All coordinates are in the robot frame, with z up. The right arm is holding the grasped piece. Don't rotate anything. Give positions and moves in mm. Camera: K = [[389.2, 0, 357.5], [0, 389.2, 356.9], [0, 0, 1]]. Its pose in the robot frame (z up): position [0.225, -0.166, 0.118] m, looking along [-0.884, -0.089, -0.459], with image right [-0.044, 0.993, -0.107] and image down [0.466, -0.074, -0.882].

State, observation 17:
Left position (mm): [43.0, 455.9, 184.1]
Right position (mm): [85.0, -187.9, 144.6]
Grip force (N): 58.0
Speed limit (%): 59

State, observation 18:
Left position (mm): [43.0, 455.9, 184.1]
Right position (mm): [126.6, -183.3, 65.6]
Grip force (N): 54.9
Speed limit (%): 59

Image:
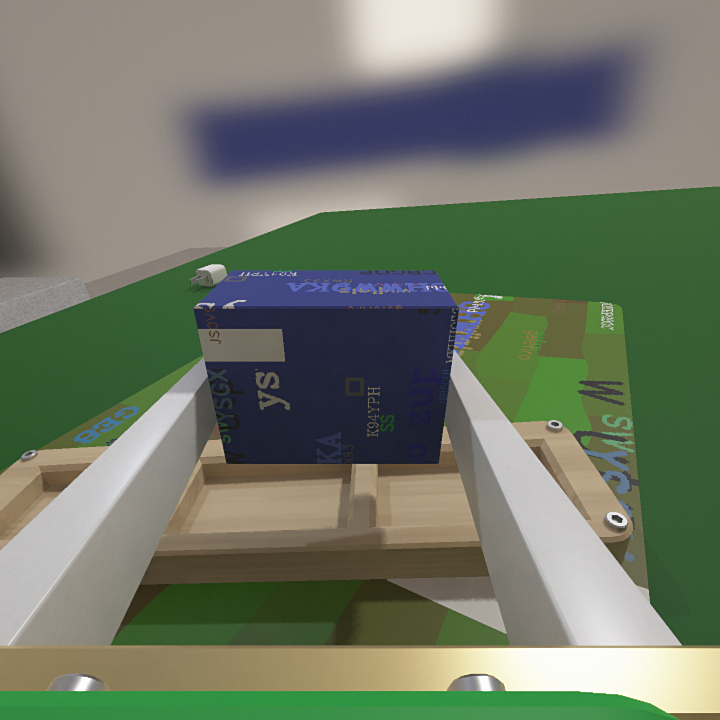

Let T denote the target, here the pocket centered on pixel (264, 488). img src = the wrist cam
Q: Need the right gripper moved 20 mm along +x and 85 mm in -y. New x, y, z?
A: [146.6, -268.3, 65.6]
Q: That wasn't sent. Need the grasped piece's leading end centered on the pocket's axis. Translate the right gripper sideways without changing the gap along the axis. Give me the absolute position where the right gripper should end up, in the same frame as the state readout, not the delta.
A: [119.5, -213.8, 65.6]
